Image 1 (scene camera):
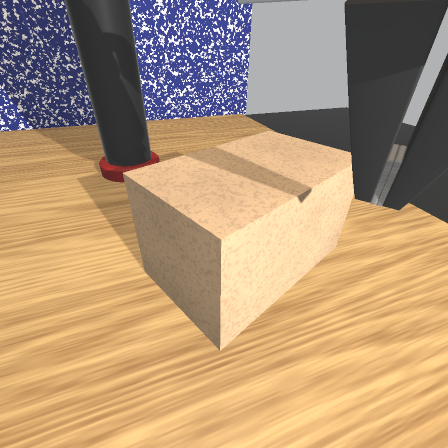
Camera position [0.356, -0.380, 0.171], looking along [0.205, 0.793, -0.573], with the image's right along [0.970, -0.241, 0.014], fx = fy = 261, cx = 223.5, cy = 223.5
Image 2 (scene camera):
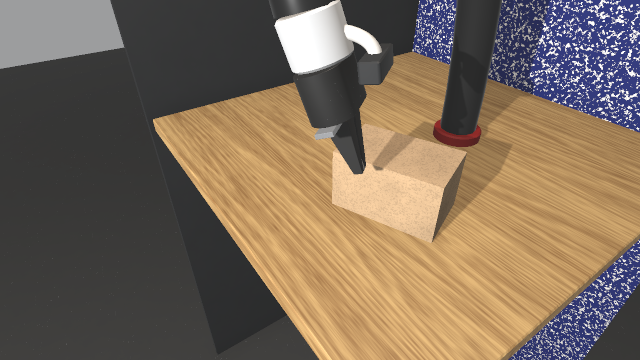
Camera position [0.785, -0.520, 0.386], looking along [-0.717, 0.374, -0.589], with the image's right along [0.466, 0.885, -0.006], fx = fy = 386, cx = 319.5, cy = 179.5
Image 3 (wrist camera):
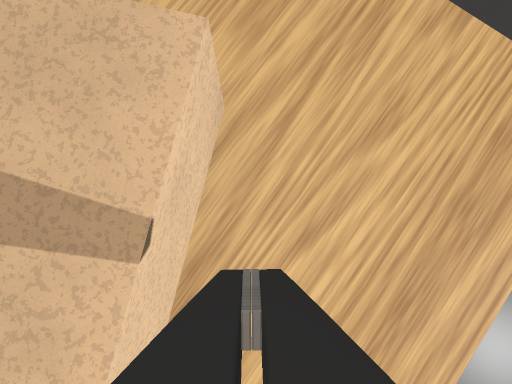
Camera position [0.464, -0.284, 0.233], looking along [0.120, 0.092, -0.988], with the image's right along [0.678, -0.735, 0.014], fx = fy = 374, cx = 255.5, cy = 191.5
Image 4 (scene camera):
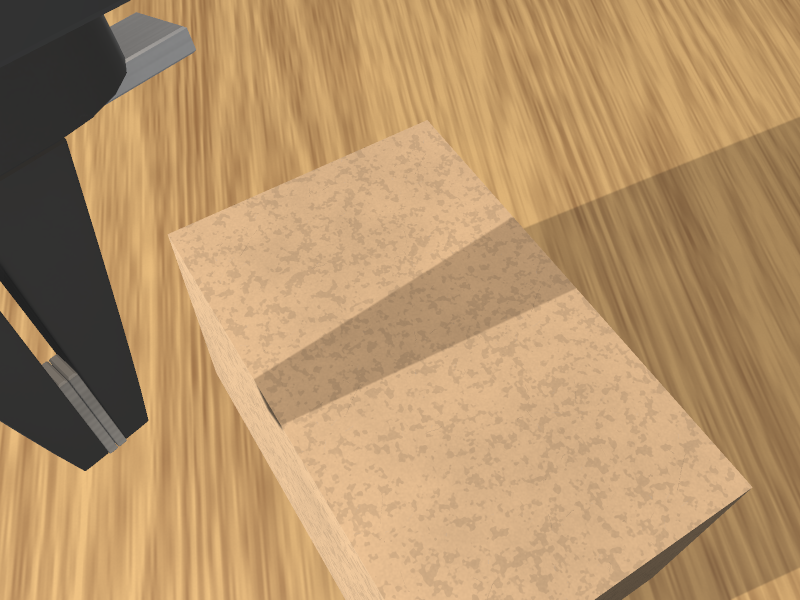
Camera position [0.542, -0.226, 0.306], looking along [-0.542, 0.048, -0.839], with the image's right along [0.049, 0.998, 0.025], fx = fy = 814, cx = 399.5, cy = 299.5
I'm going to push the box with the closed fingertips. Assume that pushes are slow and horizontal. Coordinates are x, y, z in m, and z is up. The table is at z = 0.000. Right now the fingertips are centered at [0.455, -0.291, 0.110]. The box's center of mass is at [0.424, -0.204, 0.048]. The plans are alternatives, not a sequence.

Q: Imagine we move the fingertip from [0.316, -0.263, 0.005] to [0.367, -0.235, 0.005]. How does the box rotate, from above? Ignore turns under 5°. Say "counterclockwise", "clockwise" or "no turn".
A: no turn

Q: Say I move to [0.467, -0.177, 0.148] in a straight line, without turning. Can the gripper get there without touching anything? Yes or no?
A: Yes

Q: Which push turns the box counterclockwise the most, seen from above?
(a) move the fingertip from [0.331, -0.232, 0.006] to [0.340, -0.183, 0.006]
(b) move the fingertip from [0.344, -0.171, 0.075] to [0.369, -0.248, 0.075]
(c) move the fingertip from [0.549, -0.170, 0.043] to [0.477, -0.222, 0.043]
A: (b)

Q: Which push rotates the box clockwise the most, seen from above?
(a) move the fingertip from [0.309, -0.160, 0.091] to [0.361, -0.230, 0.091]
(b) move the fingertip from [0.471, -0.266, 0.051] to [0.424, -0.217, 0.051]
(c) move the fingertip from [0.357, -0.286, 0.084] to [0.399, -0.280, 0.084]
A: (b)

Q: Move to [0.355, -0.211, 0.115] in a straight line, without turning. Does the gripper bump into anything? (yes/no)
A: no

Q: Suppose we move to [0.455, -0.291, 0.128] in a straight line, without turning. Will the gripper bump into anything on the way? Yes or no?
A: No
